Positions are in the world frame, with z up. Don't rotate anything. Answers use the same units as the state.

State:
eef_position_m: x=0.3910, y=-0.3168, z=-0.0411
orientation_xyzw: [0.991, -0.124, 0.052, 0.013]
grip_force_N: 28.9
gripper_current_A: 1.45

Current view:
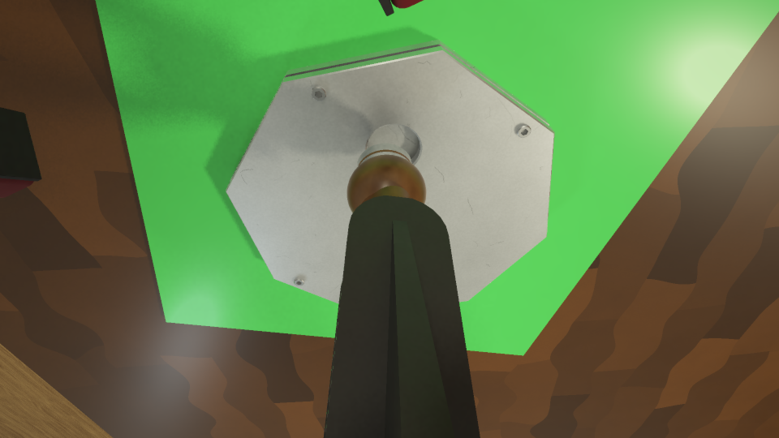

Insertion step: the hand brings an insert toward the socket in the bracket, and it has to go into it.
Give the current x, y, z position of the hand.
x=0.3910, y=-0.3168, z=-0.0411

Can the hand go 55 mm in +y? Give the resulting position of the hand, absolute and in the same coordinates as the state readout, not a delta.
x=0.3910, y=-0.2618, z=-0.0411
